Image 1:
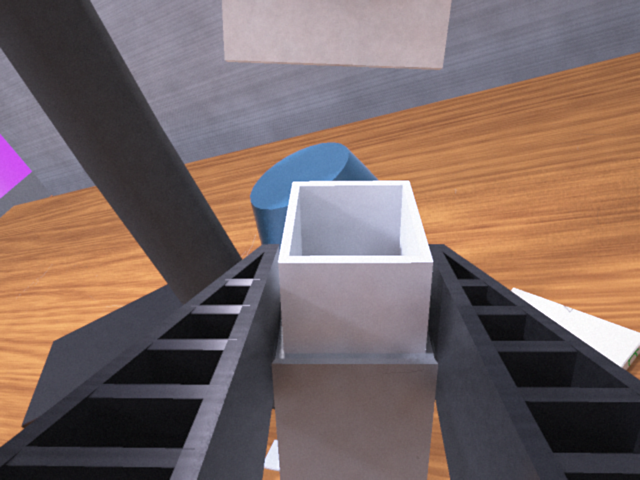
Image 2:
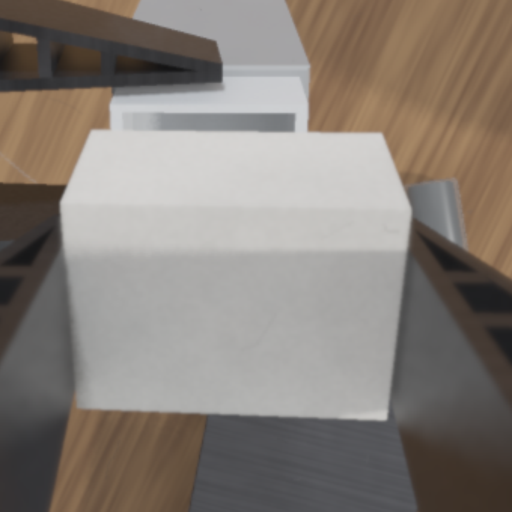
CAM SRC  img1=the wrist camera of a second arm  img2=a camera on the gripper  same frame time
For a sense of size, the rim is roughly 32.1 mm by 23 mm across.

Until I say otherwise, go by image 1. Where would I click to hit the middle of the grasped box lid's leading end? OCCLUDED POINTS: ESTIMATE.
(334, 40)

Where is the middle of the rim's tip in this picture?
(352, 216)

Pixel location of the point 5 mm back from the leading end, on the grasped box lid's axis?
(335, 5)

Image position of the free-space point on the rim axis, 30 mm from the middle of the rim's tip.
(354, 34)

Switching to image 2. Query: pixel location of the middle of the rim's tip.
(208, 170)

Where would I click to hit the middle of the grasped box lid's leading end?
(233, 226)

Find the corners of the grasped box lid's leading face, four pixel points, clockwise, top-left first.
(92, 129), (381, 132), (363, 317), (102, 309)

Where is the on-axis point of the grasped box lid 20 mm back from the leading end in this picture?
(231, 309)

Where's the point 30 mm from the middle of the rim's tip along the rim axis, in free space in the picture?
(205, 251)

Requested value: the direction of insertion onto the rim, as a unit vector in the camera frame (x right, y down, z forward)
[0.06, -0.39, 0.92]

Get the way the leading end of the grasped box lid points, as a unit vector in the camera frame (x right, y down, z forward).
[0.08, -0.44, 0.90]

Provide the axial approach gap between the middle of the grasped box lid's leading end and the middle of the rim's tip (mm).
28.6 mm

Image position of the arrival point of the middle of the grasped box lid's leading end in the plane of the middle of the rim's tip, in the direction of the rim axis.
(230, 153)

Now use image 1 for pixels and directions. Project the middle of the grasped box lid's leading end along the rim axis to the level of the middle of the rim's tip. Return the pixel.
(335, 207)

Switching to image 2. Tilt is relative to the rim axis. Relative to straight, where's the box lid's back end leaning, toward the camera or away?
It's leaning away from the camera.

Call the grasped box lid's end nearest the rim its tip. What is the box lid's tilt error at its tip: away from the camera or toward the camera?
The tip is off by 3° toward the camera.

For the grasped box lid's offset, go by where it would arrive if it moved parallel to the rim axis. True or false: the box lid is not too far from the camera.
True

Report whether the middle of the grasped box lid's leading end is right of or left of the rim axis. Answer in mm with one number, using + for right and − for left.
3.7

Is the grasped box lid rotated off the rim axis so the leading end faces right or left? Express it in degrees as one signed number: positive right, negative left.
1

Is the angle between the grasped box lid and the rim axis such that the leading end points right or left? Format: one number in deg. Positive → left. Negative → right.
-1

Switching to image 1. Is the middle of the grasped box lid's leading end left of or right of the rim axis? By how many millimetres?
left, 3.1 mm

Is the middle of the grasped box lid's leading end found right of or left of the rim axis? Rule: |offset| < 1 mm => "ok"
left
